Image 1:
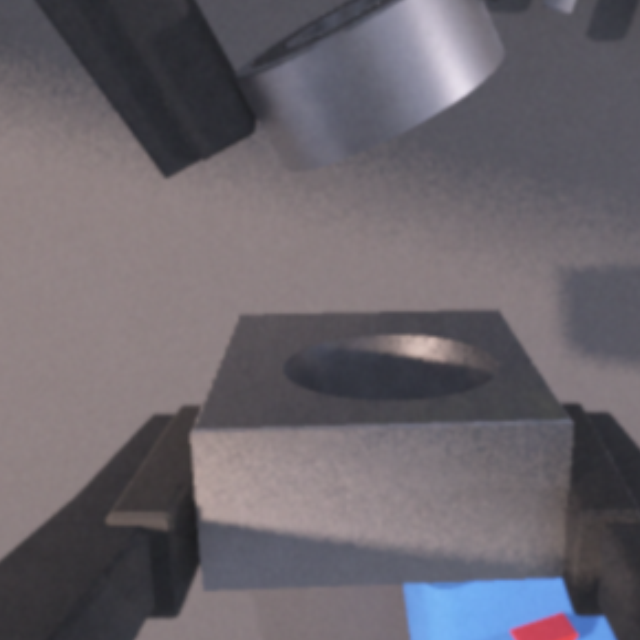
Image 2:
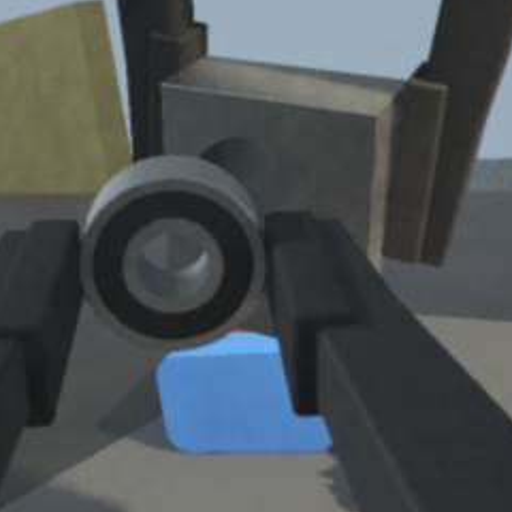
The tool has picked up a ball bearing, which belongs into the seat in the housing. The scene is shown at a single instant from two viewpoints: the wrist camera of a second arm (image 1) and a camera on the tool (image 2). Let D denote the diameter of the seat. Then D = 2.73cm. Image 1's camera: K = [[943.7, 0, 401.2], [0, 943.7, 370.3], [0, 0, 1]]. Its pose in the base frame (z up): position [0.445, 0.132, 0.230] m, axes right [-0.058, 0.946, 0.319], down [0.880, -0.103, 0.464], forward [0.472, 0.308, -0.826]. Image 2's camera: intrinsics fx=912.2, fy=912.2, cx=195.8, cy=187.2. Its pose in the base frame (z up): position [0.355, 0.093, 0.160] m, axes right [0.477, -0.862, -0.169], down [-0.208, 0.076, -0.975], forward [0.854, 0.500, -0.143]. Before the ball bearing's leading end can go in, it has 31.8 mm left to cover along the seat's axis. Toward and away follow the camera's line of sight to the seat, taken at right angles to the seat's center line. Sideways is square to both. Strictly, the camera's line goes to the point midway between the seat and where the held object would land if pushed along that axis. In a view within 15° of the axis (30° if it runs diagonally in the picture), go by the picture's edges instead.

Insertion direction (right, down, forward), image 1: [0.00, 0.95, 0.31]
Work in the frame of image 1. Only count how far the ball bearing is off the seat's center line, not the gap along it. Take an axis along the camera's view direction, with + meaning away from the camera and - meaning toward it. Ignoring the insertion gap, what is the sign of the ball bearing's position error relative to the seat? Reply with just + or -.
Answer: -
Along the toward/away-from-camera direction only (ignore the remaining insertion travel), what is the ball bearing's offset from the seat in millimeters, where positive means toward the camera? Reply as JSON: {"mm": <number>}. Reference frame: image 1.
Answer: {"mm": 9.0}
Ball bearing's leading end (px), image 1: (391, 108)
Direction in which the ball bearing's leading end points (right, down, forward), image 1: [0.45, 0.79, 0.42]
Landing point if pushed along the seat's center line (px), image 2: (254, 162)
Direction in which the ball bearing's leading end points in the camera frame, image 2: [-0.02, -0.30, 0.95]
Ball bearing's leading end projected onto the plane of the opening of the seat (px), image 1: (393, 387)
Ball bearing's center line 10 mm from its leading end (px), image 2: (173, 265)
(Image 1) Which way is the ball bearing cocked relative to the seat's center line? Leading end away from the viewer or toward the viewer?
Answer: Away
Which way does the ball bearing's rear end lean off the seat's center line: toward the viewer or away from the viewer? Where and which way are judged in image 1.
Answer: Toward
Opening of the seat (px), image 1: (391, 364)
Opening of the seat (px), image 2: (253, 207)
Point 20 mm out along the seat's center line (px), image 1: (390, 206)
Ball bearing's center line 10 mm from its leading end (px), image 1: (347, 19)
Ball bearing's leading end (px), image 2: (173, 239)
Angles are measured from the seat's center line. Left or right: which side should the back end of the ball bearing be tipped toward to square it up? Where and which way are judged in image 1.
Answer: Right
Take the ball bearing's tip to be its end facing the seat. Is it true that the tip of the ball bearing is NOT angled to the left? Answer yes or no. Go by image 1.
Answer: yes
